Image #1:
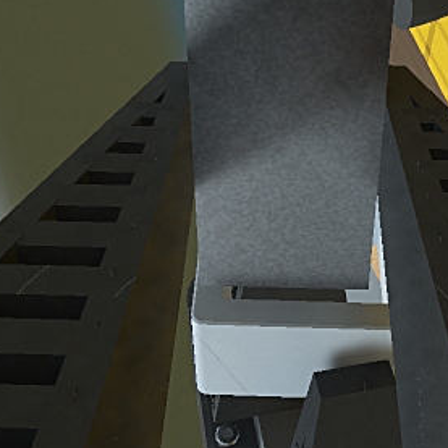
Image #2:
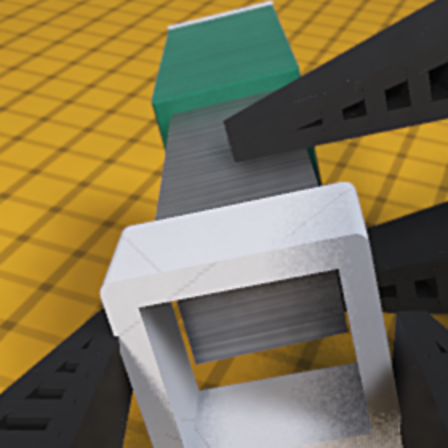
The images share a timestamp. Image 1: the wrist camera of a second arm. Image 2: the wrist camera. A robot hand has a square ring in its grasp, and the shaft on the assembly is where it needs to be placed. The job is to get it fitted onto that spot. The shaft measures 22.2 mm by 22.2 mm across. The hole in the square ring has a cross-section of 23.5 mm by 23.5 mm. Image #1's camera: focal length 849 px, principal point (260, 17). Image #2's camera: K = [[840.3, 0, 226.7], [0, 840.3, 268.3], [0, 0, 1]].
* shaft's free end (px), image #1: (285, 226)
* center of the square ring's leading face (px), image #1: (309, 232)
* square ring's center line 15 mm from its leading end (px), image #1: (306, 298)
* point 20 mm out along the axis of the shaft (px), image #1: (283, 320)
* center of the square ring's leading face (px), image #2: (260, 306)
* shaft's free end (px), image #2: (254, 280)
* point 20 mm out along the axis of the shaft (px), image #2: (262, 359)
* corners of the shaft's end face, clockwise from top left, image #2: (154, 226), (319, 188), (348, 332), (195, 364)
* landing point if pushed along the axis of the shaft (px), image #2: (259, 302)
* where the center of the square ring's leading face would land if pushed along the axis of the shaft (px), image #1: (309, 226)

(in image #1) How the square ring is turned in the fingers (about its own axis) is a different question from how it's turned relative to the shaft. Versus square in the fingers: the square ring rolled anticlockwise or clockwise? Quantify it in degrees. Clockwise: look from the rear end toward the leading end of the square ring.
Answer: anticlockwise, 13°

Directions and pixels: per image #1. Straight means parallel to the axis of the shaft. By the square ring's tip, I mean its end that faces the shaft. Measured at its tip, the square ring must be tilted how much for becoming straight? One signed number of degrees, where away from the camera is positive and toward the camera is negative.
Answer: +4°

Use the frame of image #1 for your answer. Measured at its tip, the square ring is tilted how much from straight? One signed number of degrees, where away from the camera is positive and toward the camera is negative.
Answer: -4°

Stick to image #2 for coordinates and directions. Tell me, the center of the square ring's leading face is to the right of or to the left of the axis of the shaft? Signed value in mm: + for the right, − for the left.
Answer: 0.4
